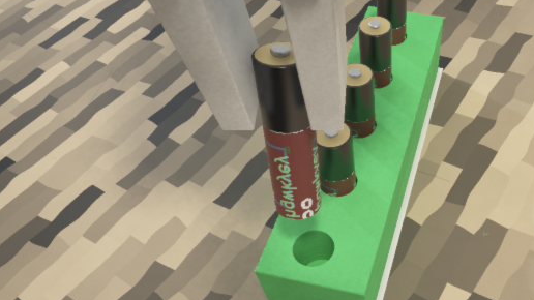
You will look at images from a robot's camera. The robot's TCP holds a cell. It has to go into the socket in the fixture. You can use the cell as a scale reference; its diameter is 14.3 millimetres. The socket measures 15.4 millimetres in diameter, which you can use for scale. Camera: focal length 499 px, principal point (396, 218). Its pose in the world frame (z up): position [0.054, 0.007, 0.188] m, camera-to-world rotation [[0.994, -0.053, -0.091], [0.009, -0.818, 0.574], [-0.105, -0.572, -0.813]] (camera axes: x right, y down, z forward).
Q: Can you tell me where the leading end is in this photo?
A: (298, 205)
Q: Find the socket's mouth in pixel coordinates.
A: (313, 248)
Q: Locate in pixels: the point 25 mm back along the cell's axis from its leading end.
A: (290, 138)
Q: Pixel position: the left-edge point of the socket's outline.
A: (292, 253)
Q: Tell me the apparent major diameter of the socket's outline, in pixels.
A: 43 px
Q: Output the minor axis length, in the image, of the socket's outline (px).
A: 36 px
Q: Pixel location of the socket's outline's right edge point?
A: (334, 242)
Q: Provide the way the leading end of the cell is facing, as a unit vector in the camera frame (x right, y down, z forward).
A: [-0.05, 0.73, 0.68]
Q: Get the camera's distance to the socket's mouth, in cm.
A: 18.4 cm
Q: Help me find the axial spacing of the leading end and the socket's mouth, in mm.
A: 29 mm
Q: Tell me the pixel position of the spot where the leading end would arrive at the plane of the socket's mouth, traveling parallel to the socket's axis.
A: (310, 250)
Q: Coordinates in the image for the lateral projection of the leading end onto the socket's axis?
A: (302, 202)
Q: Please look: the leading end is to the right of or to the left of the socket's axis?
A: Left
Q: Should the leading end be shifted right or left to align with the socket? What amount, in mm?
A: Right, 1 mm
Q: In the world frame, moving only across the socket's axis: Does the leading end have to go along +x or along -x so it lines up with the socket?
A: +x
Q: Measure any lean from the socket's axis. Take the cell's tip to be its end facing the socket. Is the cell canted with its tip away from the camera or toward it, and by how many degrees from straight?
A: Tip toward the camera, 12°
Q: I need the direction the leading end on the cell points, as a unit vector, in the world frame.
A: [-0.15, -0.21, -0.97]
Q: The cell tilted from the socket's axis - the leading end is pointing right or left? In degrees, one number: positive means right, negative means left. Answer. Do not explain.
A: -6
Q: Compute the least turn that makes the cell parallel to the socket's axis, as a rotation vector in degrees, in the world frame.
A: [13, -2, -2]
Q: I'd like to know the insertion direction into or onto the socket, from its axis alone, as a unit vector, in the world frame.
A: [-0.12, 0.03, -0.99]
